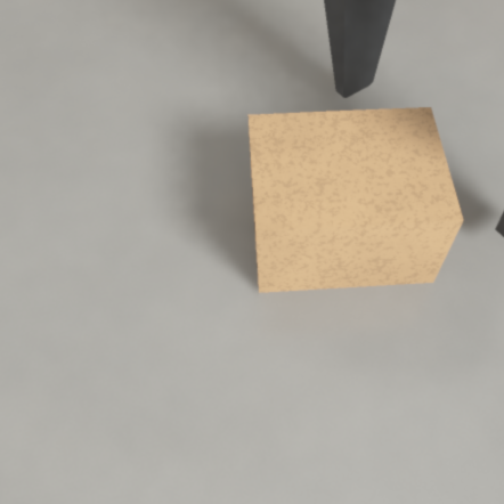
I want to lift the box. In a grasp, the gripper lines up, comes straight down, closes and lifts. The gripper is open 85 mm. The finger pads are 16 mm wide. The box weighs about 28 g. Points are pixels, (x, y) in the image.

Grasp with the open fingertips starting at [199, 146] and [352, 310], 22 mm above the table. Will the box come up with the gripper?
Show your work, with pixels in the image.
Way in: clear.
The fingers overlap it by 14 mm from their tips.
They meet a corner or a slope.
That's too steep for friction to hold.
Answer: No.
